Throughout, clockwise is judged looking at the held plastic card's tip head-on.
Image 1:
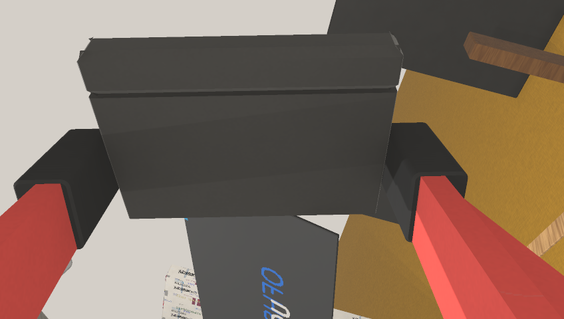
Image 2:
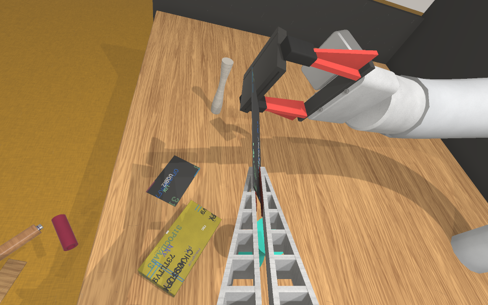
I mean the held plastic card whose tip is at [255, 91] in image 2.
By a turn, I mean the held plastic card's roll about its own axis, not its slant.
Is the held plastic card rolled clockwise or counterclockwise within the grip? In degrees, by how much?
9° clockwise
